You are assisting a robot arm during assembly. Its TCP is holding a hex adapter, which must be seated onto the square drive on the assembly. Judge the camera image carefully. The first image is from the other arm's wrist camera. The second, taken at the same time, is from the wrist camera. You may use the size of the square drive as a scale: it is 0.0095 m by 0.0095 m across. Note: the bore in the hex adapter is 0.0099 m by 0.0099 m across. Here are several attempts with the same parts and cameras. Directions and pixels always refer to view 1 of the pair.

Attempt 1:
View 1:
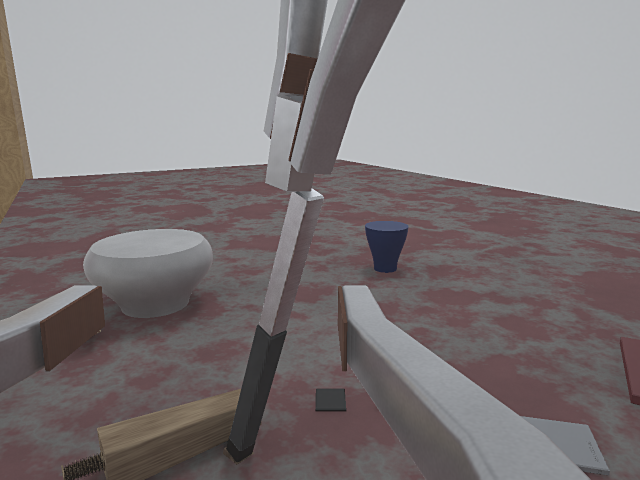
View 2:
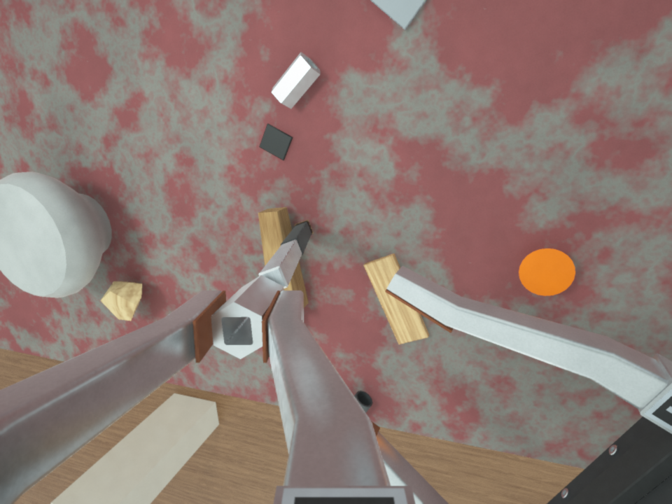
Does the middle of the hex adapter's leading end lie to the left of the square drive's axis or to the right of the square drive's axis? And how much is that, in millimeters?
Left, 8.0 mm
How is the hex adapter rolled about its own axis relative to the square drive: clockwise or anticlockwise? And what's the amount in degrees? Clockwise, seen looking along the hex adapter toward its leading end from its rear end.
Clockwise, 17°
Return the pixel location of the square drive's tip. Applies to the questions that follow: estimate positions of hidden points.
[308, 191]

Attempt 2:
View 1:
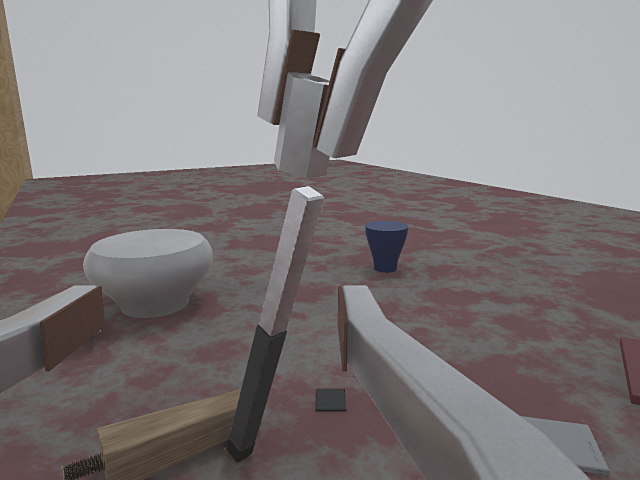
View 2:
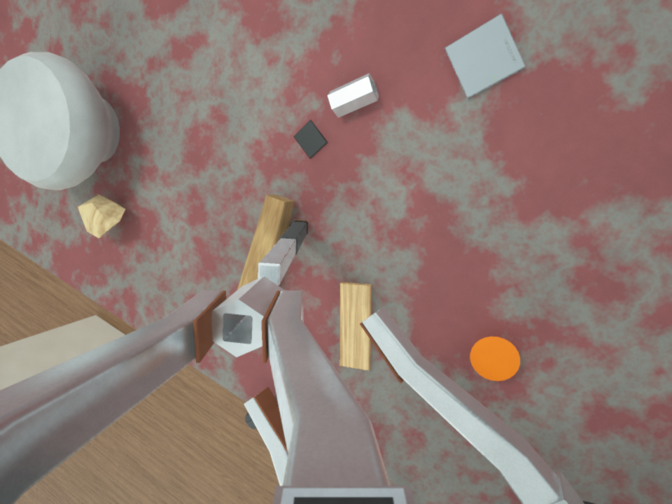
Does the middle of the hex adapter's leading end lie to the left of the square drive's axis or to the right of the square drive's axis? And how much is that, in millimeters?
Left, 5.5 mm
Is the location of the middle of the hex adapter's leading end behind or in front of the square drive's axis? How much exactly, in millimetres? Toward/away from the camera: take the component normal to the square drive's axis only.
In front, 5.8 mm
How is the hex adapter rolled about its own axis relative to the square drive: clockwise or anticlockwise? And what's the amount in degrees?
Clockwise, 1°
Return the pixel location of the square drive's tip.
[308, 191]

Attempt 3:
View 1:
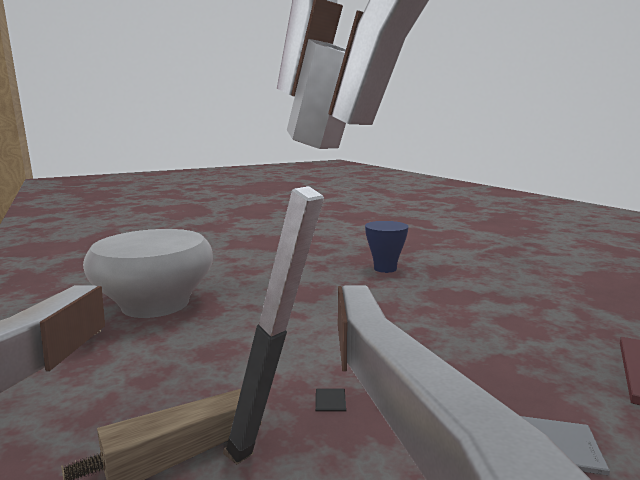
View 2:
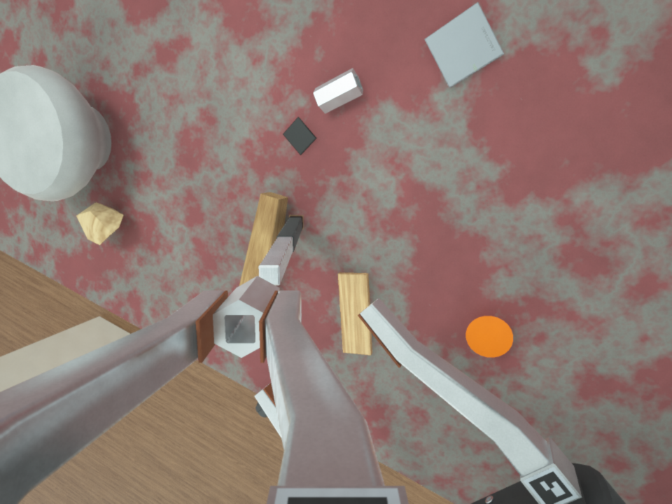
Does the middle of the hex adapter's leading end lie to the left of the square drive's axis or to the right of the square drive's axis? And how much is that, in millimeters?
Left, 3.6 mm
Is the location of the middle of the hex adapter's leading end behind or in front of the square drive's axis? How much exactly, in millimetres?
In front, 1.9 mm
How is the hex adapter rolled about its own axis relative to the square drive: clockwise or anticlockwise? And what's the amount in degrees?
0°
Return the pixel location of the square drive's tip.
[308, 191]
